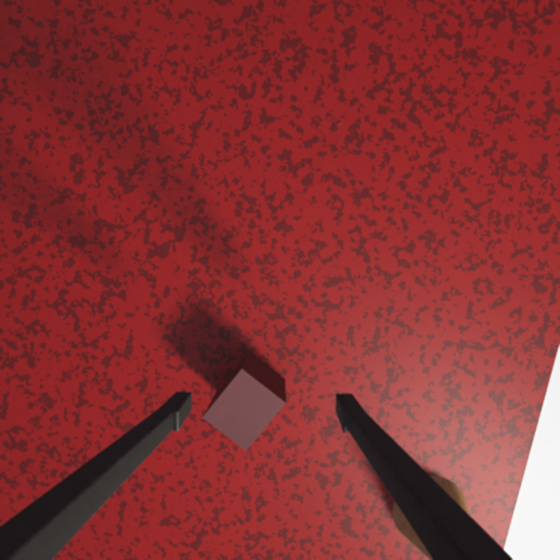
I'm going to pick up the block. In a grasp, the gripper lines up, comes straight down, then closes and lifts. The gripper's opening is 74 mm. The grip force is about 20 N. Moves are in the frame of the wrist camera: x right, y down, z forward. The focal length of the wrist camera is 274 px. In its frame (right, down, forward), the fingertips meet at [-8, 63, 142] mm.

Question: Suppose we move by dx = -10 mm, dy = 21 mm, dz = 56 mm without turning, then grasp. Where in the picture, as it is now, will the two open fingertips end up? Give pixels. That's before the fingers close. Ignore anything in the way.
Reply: [202, 396] and [305, 397]

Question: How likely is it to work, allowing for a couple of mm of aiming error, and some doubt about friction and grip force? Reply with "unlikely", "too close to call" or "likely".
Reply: likely

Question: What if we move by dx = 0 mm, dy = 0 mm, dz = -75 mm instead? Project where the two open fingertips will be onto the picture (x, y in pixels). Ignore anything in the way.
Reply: [94, 534] and [398, 539]

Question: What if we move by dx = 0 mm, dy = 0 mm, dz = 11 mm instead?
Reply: [198, 392] and [331, 393]

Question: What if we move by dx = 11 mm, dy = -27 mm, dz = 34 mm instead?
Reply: [225, 334] and [341, 335]

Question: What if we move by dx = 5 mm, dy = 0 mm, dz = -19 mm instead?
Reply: [188, 419] and [354, 421]

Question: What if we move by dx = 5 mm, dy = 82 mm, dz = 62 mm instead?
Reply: [225, 474] and [325, 475]

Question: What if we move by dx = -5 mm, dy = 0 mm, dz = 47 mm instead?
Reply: [207, 370] and [314, 371]

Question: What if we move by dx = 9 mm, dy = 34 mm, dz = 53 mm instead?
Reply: [229, 415] and [333, 417]

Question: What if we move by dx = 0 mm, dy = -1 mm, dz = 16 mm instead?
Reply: [201, 385] and [329, 387]
